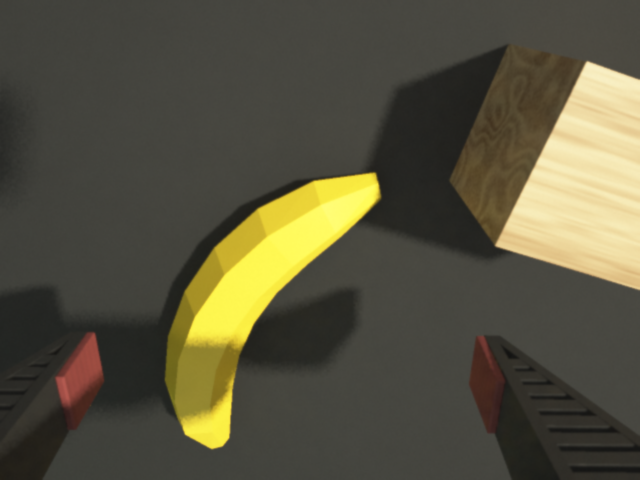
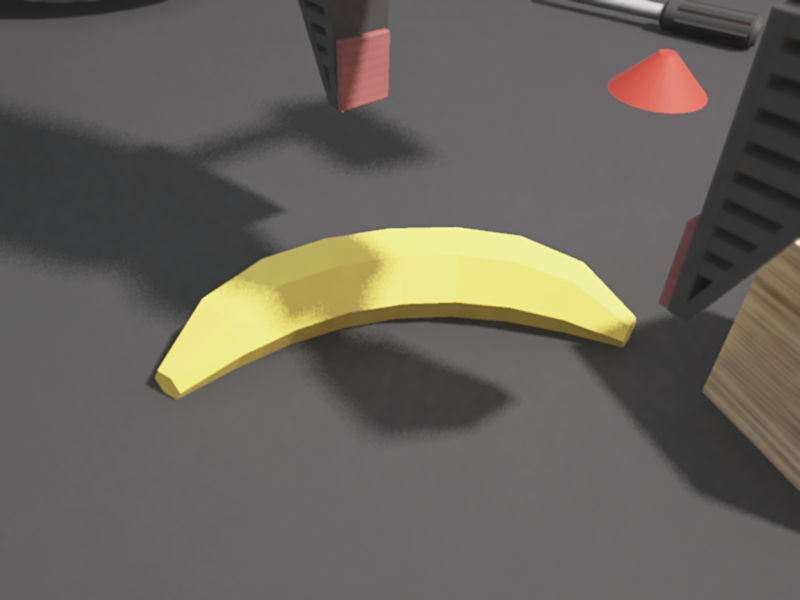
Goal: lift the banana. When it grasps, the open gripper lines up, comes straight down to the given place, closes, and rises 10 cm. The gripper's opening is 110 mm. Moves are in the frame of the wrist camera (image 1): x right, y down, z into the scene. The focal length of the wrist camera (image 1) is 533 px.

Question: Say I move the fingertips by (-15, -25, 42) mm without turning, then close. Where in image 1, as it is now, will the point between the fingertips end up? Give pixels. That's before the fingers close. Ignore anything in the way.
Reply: (252, 265)

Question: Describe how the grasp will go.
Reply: It's held firmly, and lifts cleanly.
